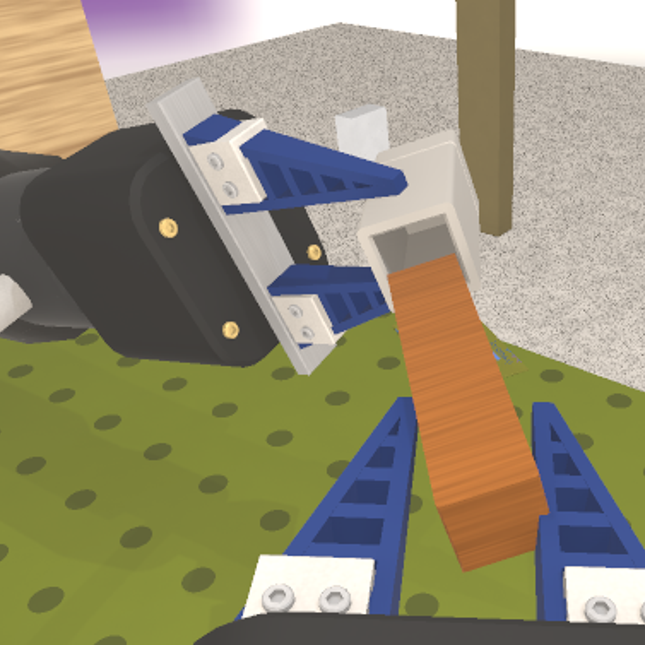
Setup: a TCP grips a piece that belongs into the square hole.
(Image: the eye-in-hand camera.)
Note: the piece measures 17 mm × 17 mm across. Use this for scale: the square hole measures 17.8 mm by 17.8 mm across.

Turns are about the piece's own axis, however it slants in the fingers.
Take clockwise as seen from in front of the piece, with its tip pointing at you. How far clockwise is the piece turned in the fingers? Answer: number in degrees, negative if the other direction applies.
16
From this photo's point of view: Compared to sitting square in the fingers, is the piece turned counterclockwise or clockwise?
counterclockwise
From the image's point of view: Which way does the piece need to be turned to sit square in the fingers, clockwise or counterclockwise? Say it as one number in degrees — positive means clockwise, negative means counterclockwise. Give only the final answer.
16
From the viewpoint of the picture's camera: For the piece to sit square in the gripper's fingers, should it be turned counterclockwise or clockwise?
clockwise
